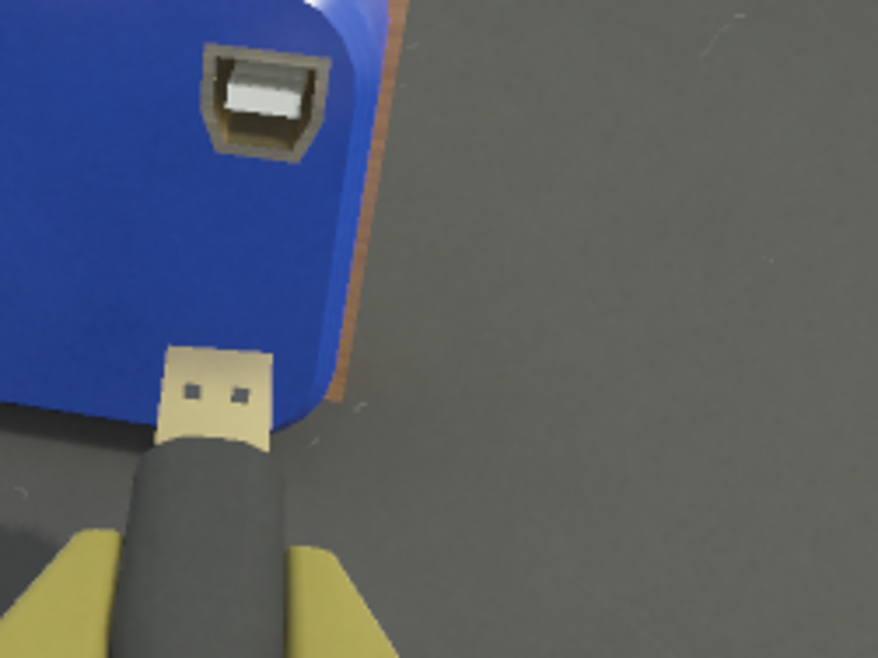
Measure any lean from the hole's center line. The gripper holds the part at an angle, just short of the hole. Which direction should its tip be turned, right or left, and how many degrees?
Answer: Right, 6 degrees
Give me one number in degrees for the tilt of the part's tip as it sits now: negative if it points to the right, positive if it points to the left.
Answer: +6°
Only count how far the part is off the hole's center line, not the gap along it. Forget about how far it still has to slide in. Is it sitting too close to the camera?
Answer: No
